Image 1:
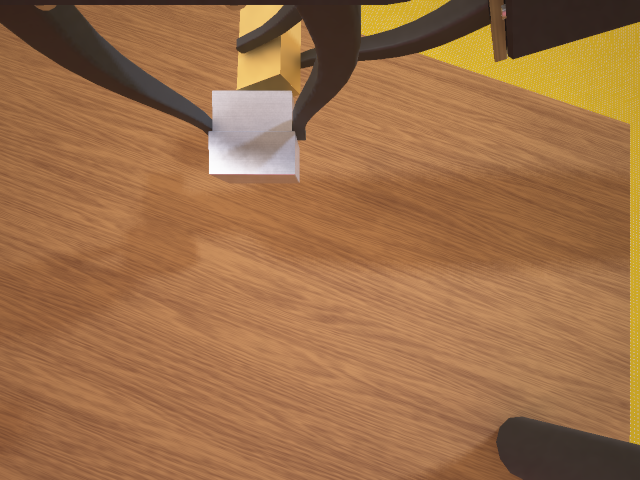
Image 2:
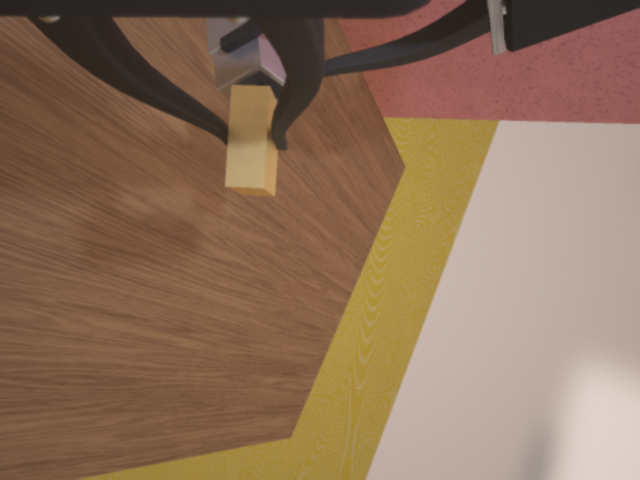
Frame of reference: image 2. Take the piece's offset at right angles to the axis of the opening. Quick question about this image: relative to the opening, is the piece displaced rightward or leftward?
It's displaced leftward.
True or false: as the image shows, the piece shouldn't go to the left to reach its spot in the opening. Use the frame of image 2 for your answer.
True
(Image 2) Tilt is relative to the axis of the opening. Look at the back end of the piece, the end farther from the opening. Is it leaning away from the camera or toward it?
Away
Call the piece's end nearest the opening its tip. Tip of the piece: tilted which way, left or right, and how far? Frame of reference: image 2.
9.6° to the right
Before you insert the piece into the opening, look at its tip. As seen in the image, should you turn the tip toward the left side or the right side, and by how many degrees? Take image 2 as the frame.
The left side, 9.6 degrees
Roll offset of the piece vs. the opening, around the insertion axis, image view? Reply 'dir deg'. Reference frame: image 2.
cw 27.5
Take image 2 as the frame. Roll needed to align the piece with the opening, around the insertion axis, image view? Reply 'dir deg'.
ccw 27.5
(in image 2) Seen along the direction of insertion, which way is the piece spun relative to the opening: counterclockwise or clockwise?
It's spun clockwise.
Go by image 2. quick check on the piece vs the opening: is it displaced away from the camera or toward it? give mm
toward the camera, 5 mm
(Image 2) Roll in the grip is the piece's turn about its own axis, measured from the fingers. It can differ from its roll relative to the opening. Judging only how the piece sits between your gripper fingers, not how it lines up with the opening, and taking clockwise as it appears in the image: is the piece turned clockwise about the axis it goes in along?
No
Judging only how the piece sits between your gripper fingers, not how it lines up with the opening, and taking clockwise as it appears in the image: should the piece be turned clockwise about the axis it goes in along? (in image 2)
Yes
